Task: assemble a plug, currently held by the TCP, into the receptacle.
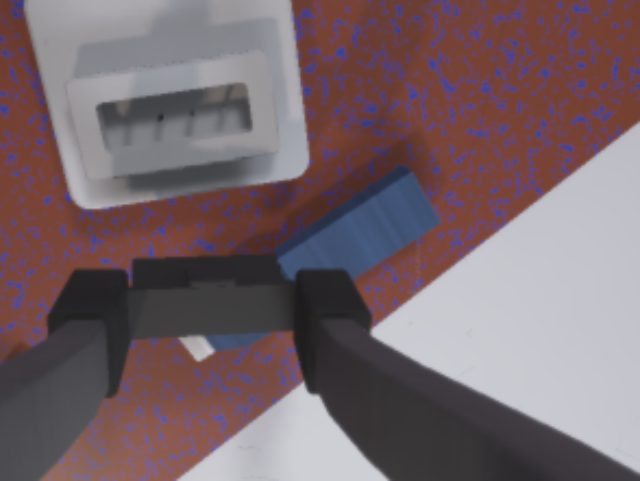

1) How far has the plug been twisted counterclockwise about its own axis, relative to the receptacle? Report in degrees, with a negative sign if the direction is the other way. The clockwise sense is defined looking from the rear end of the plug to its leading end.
-9
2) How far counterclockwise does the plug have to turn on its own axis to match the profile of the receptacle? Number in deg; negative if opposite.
9
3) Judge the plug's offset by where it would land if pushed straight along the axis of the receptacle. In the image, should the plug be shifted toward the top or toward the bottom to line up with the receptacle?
Toward the top
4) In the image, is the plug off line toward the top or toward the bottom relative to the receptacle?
Toward the bottom
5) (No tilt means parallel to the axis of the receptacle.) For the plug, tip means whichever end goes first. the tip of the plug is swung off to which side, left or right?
left
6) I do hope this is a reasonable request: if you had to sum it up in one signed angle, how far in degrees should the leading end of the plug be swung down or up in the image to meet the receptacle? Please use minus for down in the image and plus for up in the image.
-3°
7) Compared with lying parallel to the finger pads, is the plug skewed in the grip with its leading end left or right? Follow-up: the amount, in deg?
6° left
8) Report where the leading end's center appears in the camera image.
(204, 276)
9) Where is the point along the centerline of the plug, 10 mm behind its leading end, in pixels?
(209, 296)
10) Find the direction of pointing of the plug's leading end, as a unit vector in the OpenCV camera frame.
[-0.19, -0.41, 0.89]
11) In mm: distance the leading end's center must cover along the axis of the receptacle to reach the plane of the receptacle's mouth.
Hard to tell from nearly end-on: about 1 to 15 mm. A side view would settle it.
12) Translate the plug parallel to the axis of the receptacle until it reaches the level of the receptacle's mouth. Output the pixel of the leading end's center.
(204, 269)
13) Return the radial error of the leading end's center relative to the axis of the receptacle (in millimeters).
29.3
